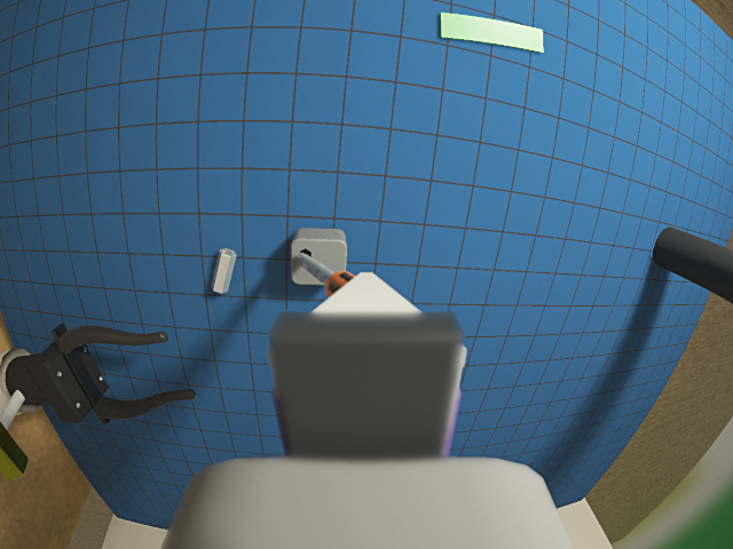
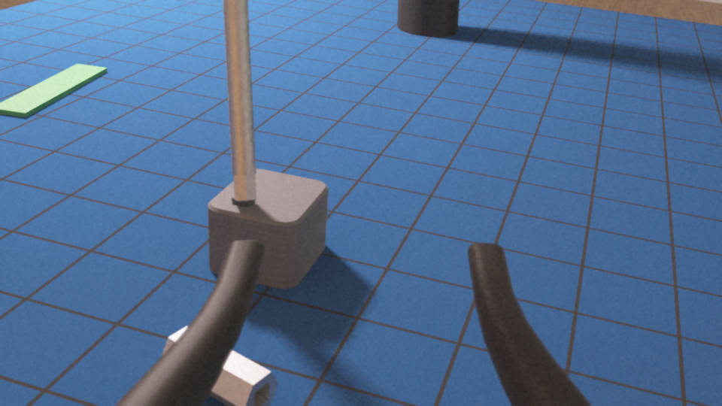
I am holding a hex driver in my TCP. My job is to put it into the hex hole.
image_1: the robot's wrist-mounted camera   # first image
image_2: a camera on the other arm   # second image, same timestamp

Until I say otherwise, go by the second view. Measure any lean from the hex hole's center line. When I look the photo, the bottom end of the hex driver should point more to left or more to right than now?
left
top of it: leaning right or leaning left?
left
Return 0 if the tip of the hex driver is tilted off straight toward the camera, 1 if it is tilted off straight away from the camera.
0
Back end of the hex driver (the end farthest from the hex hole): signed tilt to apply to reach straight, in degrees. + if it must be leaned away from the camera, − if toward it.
-20°
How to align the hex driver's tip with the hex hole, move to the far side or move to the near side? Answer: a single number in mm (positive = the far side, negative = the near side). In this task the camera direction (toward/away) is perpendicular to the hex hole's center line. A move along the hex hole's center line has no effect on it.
3
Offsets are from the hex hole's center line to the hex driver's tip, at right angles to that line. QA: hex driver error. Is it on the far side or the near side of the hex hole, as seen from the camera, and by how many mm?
Near side, 3 mm
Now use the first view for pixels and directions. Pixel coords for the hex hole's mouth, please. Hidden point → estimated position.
(305, 255)
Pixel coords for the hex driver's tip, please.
(301, 258)
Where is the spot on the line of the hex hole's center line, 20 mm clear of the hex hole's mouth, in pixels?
(303, 265)
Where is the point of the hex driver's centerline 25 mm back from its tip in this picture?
(309, 264)
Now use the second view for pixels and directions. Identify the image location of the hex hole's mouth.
(244, 201)
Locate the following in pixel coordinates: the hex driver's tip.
(245, 200)
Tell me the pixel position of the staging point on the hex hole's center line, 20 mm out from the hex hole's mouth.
(244, 152)
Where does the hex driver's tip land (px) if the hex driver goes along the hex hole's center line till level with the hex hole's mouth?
(245, 205)
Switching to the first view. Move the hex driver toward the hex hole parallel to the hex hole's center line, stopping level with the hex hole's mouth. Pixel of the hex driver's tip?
(301, 257)
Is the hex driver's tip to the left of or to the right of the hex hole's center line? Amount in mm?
3 mm left
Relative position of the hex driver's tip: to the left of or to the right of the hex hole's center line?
Left
